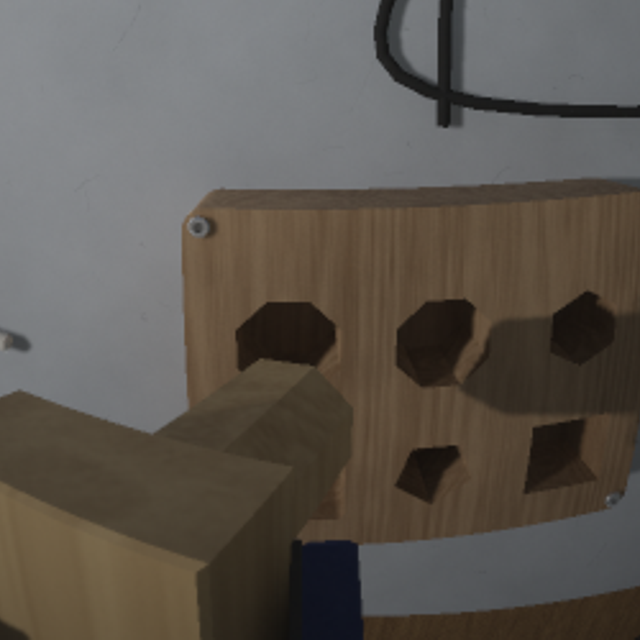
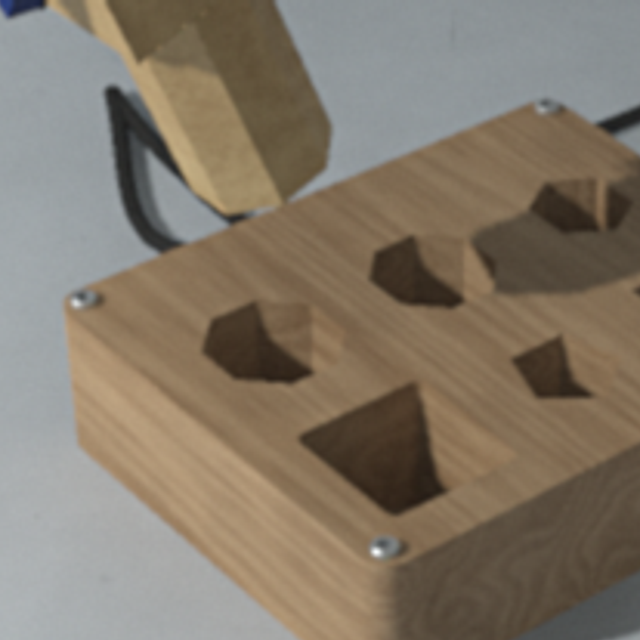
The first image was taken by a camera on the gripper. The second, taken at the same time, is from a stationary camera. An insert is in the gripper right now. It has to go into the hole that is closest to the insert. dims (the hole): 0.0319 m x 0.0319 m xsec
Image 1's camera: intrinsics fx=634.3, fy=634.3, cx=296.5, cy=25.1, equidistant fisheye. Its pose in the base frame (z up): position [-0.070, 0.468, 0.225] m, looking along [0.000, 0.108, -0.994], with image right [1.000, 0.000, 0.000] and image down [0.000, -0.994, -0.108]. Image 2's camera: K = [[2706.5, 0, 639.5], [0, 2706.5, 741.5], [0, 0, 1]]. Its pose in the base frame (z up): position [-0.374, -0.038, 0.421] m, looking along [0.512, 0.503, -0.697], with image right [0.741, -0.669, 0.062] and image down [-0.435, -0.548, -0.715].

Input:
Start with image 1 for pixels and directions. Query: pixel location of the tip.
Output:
(286,422)

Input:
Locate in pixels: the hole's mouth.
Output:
(288,350)

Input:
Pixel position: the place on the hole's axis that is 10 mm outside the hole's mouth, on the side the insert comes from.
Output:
(288,363)

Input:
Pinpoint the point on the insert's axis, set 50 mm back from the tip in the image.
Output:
(176,528)

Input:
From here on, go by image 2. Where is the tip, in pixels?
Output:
(262,158)

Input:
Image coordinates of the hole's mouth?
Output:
(273,341)

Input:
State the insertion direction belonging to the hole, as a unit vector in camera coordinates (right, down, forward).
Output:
[-0.06, 0.71, 0.70]

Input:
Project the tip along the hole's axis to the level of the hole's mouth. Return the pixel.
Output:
(270,338)

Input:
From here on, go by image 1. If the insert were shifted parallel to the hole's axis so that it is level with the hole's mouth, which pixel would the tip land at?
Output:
(288,346)

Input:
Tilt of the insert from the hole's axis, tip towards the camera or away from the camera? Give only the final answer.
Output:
Away

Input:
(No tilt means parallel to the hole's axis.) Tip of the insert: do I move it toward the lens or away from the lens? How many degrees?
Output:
Toward the lens, 3°

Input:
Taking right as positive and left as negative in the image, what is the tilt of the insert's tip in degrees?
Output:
21°

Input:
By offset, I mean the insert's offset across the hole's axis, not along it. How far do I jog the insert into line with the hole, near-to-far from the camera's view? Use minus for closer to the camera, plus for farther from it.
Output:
+1.4 mm

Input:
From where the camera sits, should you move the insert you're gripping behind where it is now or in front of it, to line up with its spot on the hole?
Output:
Behind

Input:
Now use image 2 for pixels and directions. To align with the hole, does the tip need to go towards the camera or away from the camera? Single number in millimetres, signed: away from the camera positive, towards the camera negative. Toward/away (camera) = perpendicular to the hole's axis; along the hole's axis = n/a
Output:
-1.2
